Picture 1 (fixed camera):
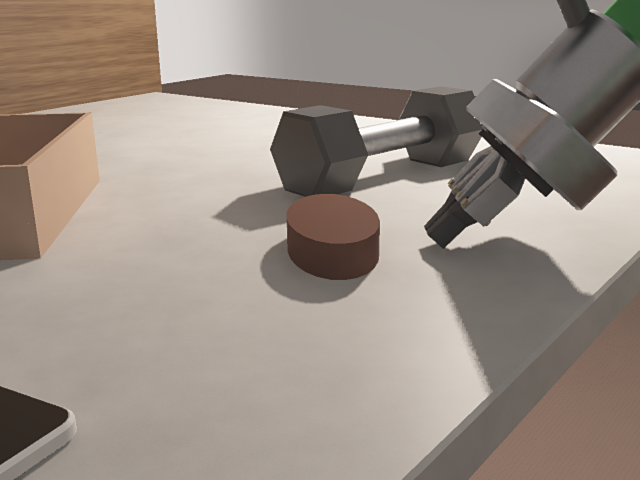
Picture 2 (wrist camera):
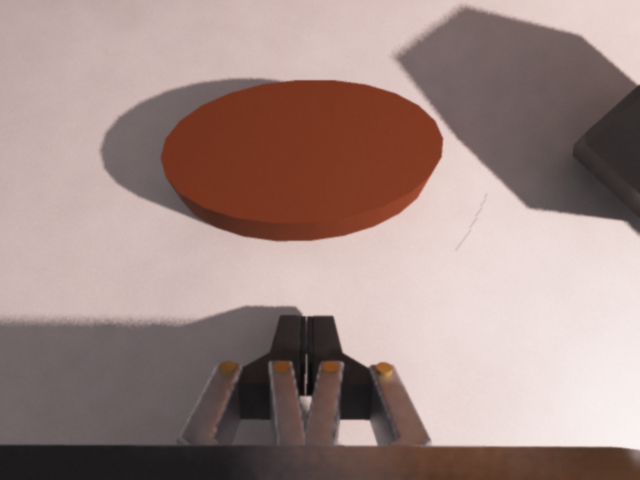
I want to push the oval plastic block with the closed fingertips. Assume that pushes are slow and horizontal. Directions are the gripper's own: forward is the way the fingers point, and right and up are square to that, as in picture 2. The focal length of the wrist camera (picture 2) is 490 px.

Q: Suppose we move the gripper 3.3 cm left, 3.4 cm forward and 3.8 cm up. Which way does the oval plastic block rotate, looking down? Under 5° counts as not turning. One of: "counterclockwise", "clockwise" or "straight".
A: clockwise
